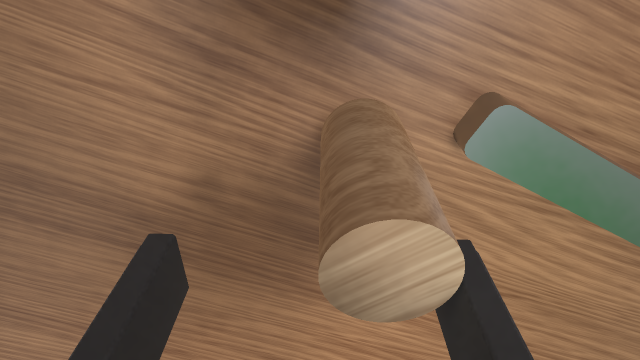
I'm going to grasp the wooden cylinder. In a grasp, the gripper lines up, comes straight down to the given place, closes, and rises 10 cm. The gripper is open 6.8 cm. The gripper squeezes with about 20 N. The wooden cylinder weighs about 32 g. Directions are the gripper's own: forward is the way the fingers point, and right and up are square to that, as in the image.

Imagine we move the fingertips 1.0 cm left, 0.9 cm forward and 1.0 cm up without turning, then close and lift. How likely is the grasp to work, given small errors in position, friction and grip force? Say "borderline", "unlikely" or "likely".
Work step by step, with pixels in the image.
Open fingertips: (151, 211) and (396, 216)
Their height above the table: 4.5 cm
Way in: a finger hits the wooden cylinder at (452, 251).
Answer: unlikely

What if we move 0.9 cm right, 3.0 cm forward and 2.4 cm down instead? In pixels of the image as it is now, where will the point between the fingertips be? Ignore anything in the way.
(336, 253)

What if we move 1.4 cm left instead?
(258, 263)

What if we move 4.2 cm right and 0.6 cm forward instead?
(458, 253)

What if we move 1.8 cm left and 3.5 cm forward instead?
(262, 191)

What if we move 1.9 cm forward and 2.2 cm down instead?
(311, 269)

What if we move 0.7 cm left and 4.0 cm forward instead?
(294, 183)

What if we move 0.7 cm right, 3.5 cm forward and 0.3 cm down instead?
(332, 198)
